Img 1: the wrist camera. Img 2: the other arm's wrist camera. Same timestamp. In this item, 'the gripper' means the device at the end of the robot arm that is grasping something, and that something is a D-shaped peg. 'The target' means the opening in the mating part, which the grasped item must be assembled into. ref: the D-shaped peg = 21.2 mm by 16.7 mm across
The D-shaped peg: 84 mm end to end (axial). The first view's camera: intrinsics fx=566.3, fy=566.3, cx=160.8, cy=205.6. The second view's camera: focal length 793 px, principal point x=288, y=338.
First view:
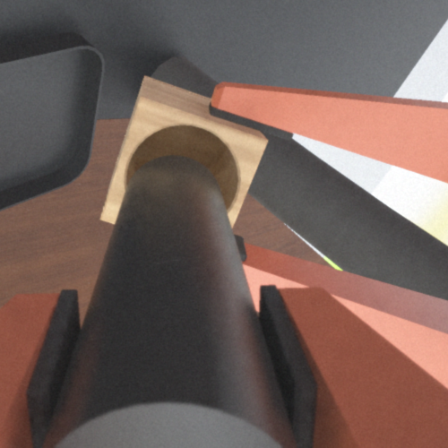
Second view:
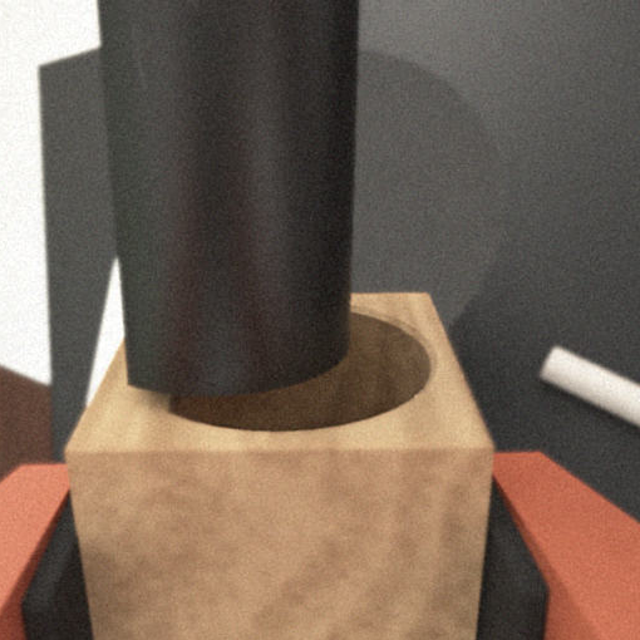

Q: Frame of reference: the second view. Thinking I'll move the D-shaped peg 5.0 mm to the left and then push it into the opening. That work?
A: Not yet. That move goes the wrong way. Swing the D-shaped peg's tail end 2 deg nearer to the camera, pivoting on its tip. Move the D-shaped peg 5.0 mm to the right. Then push it straight in.
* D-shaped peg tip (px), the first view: x=173, y=203
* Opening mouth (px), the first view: x=182, y=181
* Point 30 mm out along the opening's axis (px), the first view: x=190, y=230
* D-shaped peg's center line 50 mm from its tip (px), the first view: x=171, y=310
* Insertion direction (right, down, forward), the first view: [-0.01, -0.31, 0.95]
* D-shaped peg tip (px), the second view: x=220, y=340
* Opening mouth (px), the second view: x=282, y=353
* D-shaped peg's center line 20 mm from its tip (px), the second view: x=211, y=85
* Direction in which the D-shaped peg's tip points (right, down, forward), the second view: [0.00, 0.93, 0.37]
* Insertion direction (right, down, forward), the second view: [0.02, 0.91, 0.40]
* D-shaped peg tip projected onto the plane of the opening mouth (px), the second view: x=221, y=352
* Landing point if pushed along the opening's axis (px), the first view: x=172, y=201

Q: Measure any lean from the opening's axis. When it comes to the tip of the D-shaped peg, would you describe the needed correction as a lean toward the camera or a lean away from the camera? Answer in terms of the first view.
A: Toward

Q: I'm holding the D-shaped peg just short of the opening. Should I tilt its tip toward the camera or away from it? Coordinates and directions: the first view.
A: Toward the camera.

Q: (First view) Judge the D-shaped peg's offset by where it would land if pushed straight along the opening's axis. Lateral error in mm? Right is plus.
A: -2.6 mm

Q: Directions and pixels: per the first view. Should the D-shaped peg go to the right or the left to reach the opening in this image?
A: The right
